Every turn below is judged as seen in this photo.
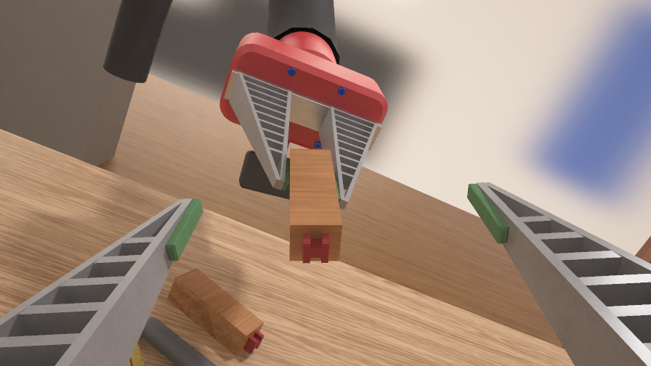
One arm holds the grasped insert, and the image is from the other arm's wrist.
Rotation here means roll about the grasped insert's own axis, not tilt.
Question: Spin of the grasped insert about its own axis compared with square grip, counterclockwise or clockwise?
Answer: Counterclockwise
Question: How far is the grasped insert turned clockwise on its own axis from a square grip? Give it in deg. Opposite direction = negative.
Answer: -20
